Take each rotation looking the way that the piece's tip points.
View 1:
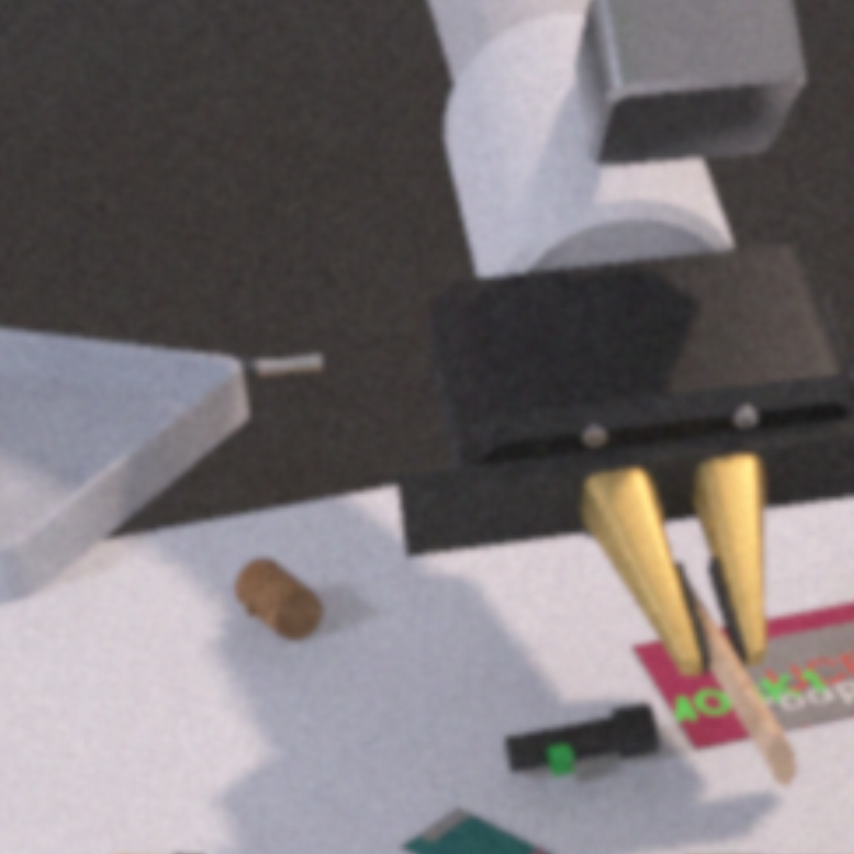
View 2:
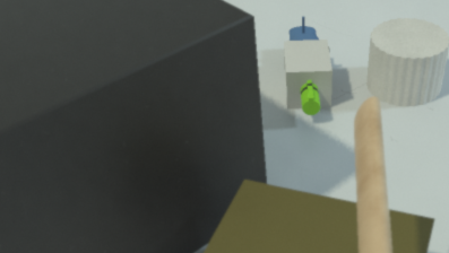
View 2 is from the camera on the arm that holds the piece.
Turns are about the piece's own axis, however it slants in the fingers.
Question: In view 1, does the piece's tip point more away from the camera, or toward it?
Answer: Toward
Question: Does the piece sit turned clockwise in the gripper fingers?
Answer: Yes
